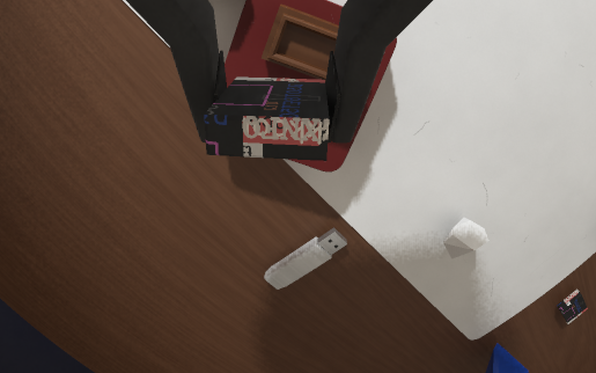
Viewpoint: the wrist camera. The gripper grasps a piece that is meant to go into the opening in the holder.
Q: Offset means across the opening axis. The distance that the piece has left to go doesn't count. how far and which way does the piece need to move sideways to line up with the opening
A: 11.4 mm right
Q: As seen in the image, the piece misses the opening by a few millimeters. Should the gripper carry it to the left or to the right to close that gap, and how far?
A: To the right, 11.4 mm
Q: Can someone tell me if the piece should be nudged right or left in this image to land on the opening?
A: It should be nudged right.
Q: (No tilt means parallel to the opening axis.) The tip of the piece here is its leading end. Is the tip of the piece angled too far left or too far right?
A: Too far right
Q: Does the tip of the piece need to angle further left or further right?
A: Further left
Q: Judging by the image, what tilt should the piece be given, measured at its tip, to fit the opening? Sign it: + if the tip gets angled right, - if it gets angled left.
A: -3°
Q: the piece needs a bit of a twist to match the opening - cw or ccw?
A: cw
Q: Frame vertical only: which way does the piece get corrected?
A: Toward the top
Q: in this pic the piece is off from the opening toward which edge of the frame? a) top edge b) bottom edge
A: b
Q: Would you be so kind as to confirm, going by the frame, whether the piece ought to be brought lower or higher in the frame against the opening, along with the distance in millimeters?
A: Higher, 4.0 mm
